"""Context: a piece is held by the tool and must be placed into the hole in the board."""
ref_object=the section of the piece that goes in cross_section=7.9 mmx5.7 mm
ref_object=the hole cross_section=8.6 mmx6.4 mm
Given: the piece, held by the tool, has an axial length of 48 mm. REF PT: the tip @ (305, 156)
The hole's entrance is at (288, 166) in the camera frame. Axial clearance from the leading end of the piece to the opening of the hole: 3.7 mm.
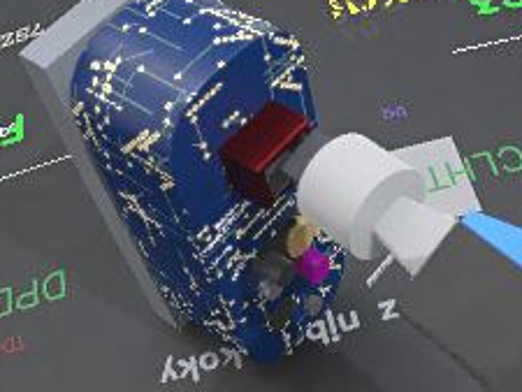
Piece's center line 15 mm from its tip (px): (372, 204)
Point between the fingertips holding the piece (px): (458, 285)
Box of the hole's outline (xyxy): [266, 134, 309, 197]
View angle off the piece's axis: 50°
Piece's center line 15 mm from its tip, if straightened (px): (384, 200)
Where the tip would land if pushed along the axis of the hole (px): (286, 146)
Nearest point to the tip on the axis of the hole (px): (306, 176)

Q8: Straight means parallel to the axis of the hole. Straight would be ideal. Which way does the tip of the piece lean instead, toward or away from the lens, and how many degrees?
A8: Away from the lens, 9°

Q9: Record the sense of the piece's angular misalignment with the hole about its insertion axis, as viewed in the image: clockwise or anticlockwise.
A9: anticlockwise

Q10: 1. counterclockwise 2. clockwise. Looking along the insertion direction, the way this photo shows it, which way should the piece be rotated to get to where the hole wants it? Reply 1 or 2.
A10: 2

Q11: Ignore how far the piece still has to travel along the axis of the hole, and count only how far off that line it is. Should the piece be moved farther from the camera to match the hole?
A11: Yes

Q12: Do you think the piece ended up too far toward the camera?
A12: Yes
